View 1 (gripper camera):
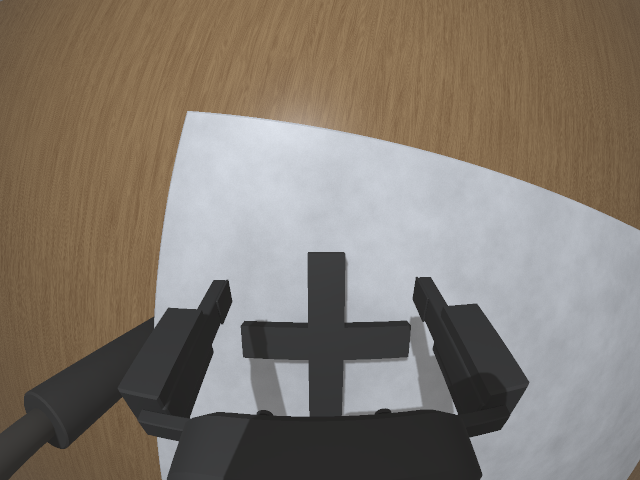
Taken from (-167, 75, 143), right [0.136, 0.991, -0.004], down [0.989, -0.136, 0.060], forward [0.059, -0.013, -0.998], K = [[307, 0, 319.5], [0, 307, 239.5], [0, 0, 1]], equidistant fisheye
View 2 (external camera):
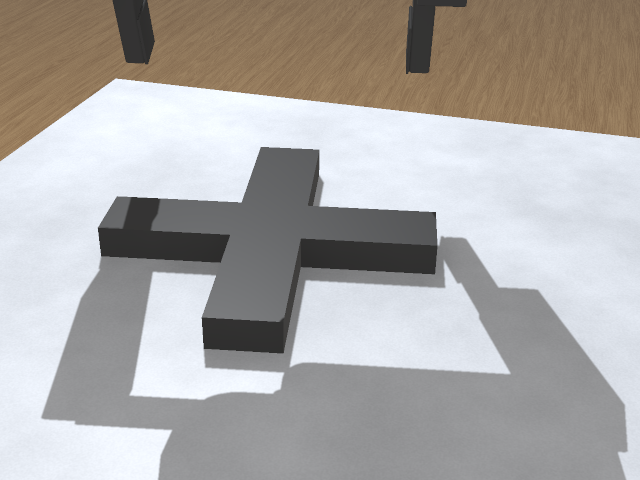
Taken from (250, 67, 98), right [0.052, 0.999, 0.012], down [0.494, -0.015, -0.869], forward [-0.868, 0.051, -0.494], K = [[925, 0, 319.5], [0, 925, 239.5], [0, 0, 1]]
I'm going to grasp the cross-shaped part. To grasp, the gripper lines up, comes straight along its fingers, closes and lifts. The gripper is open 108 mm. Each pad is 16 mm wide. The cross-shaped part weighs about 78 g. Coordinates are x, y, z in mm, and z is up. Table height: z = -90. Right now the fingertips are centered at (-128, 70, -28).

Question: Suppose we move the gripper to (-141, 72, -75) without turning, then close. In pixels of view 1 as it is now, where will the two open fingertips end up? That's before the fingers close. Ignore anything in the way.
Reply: (249, 259) and (397, 257)

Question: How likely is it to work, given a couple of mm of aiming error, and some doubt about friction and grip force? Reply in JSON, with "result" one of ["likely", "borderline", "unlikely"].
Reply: {"result": "borderline"}

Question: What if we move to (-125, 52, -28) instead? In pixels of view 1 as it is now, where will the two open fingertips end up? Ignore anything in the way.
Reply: (204, 298) and (385, 297)

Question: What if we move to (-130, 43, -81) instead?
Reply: (217, 276) and (359, 276)

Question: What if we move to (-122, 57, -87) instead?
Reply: (237, 283) and (376, 281)
